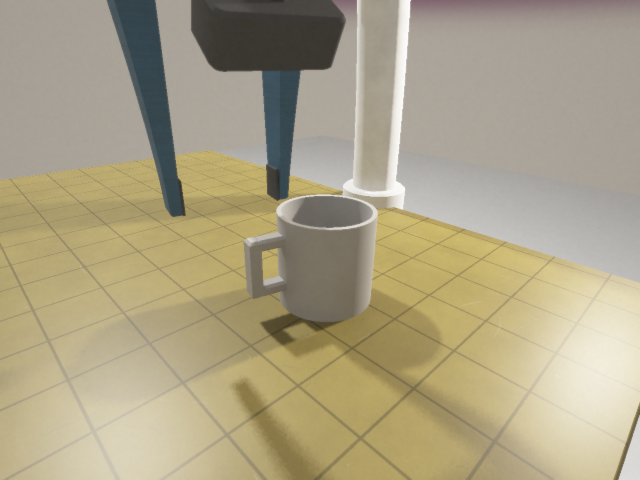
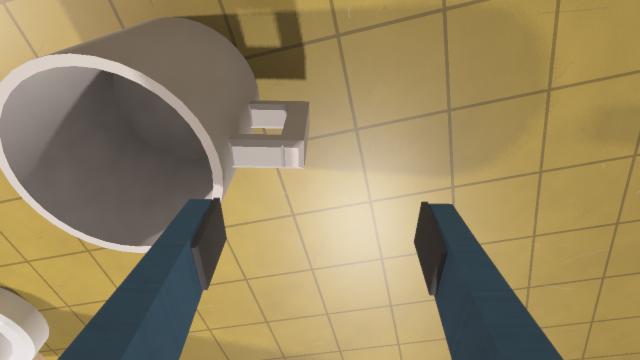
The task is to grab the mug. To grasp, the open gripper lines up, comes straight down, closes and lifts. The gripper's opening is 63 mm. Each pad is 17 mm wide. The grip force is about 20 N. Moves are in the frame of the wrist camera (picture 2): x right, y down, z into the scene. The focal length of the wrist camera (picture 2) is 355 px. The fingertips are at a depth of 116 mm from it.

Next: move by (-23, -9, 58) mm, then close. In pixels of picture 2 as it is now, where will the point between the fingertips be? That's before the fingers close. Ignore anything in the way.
(273, 187)

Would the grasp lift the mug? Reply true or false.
false

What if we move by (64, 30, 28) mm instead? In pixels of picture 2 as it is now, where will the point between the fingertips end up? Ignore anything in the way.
(476, 285)

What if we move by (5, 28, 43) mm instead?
(331, 271)

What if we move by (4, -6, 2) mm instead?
(333, 201)
